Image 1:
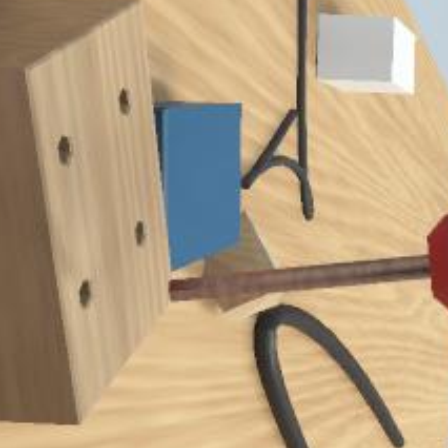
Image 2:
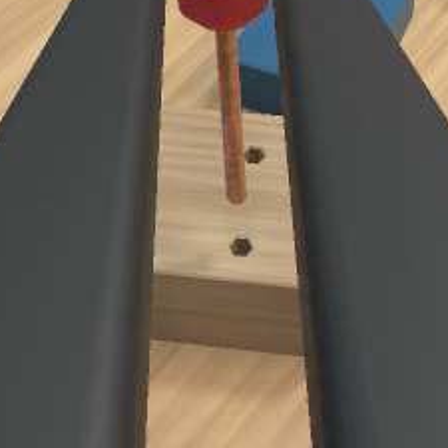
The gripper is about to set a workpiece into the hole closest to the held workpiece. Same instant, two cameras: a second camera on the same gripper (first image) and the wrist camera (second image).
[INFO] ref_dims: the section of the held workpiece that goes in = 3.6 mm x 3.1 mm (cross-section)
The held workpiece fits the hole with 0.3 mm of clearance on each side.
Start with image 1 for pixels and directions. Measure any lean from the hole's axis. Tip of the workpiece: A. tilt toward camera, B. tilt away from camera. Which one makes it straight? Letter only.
B
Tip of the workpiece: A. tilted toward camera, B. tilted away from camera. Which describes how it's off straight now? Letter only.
A
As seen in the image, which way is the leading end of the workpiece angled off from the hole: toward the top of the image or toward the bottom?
bottom
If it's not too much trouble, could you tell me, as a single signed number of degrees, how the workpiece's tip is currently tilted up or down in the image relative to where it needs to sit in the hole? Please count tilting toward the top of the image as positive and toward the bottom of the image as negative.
-8°
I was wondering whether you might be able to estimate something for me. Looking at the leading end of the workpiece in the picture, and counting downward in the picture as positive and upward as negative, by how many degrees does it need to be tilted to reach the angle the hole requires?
-8°
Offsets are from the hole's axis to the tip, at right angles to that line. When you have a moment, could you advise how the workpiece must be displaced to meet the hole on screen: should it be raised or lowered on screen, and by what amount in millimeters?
Lowered, 0.9 mm
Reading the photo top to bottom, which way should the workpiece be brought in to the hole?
Toward the bottom
